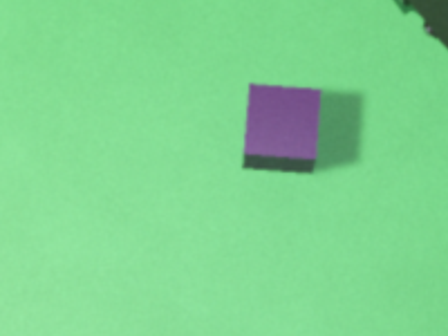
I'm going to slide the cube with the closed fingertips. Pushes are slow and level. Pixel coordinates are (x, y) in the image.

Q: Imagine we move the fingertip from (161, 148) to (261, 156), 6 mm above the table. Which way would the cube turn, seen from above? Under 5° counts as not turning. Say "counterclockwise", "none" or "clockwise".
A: counterclockwise

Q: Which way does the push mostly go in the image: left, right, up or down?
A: right
